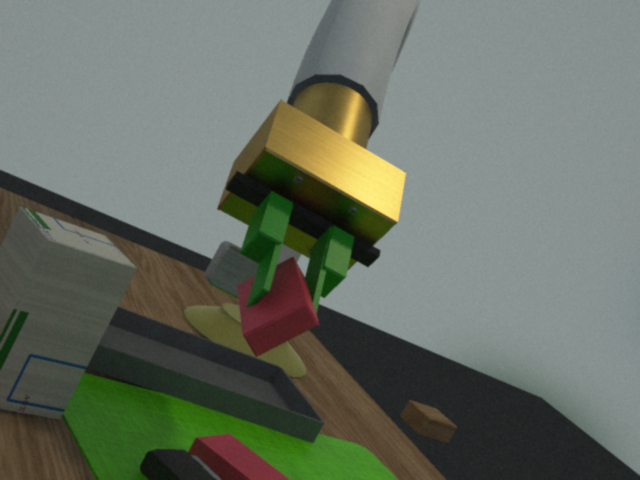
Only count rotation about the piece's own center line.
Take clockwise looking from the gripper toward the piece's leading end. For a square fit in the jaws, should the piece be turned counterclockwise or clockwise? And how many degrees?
Clockwise, 31.7 deg
